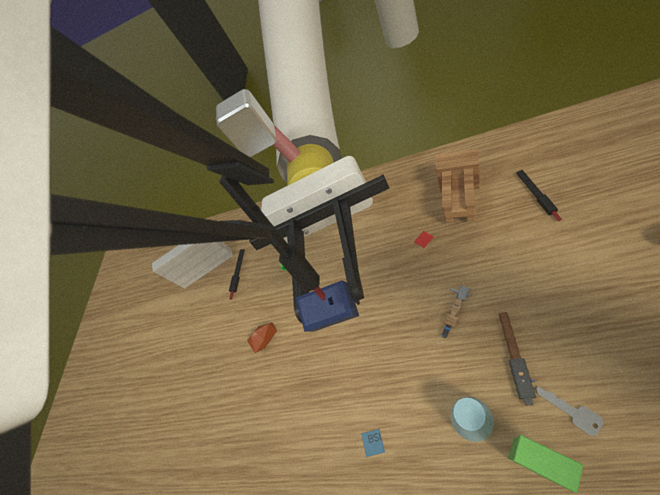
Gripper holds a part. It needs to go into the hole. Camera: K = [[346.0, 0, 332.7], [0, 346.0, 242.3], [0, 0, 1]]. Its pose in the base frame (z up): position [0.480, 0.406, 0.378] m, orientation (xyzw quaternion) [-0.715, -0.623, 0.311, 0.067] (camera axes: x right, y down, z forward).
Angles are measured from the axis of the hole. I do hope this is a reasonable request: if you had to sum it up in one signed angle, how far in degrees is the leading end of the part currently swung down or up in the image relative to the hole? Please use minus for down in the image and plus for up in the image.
-27°
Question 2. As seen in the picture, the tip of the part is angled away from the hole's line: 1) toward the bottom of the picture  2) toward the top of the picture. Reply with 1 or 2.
1
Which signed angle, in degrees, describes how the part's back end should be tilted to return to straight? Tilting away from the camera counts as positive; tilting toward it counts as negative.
-21°
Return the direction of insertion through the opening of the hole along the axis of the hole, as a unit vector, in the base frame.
[-0.28, 0.00, -0.96]
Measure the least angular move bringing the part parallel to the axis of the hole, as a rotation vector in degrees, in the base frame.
[-8, 33, 2]
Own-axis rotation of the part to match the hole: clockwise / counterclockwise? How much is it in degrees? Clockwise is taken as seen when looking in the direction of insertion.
Hard to tell from this view: somewhere between 9° clockwise and 24° counterclockwise. I'd look again from closer, or from another side.
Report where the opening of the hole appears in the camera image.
(330, 301)
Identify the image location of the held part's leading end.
(323, 297)
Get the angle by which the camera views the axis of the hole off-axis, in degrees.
21°
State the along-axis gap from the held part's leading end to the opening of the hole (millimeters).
9 mm
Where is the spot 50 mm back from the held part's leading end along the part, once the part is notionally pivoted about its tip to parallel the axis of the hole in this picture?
(276, 286)
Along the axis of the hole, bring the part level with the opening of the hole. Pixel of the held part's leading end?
(330, 299)
